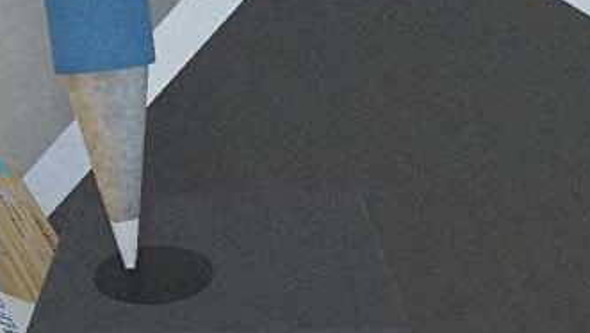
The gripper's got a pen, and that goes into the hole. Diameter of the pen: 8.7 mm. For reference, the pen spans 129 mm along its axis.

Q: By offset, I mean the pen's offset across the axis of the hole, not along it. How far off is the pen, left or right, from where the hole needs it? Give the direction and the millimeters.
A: 2.0 mm left

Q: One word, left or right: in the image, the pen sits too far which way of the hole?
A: left

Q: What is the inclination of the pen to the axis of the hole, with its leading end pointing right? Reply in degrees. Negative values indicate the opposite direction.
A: 4

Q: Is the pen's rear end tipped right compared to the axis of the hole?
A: no

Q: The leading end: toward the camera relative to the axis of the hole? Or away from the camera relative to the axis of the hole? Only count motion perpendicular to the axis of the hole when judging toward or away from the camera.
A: away

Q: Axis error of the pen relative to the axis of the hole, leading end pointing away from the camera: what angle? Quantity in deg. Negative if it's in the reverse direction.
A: -11
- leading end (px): (130, 266)
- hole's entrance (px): (153, 273)
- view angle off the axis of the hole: 62°
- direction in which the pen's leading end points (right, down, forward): [0.11, 0.98, 0.15]
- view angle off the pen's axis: 73°

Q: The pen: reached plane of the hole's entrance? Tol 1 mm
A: yes
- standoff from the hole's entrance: 0.2 mm
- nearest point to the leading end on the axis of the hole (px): (153, 270)
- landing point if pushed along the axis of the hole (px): (130, 269)
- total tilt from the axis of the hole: 11°
